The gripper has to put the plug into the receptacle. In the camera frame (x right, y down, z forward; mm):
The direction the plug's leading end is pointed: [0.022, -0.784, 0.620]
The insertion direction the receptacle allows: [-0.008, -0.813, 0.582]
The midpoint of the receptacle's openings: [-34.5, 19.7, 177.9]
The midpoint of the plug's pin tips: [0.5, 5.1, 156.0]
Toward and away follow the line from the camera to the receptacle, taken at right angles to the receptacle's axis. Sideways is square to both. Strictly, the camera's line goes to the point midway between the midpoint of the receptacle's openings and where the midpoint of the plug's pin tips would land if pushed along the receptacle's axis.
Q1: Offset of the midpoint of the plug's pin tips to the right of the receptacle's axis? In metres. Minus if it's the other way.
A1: 0.0318

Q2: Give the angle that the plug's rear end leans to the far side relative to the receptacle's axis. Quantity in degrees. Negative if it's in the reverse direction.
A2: -3

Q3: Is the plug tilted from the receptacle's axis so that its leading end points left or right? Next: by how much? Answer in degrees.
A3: 2° right

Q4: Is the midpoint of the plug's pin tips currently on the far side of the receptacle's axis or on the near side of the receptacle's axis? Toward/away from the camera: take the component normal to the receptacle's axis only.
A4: near side
